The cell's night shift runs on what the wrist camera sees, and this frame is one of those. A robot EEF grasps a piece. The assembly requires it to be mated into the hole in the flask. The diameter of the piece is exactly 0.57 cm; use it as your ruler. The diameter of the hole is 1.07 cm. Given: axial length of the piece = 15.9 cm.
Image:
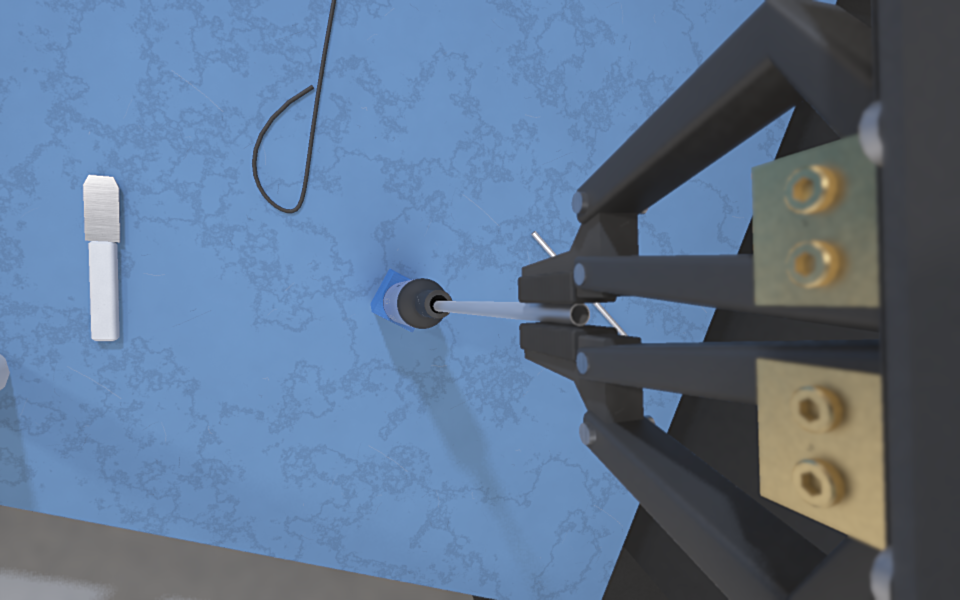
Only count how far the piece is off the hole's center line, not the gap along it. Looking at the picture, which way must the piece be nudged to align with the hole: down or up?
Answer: Up
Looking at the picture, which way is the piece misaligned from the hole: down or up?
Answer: Down
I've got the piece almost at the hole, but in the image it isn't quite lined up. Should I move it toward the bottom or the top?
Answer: top
